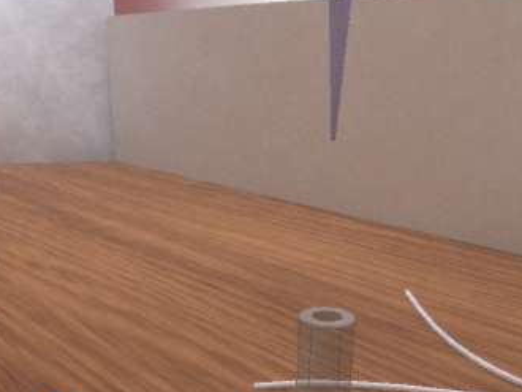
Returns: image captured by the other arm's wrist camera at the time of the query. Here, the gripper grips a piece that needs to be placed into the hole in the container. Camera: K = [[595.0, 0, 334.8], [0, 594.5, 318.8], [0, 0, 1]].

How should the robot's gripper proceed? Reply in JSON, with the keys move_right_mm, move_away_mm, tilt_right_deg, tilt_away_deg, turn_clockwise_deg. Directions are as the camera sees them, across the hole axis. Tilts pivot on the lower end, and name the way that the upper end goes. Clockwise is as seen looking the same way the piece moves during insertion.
{"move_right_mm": 1.2, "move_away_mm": -3.2, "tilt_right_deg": 0, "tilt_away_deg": -1, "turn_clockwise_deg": 0}
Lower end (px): [332, 140]
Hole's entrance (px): [327, 316]
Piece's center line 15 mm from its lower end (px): [336, 73]
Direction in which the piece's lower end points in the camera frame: [-0.06, 0.94, 0.33]
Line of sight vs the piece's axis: 87.3°
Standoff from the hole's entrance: 44 mm
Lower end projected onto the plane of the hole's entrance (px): [323, 311]
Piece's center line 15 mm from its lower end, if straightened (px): [336, 73]
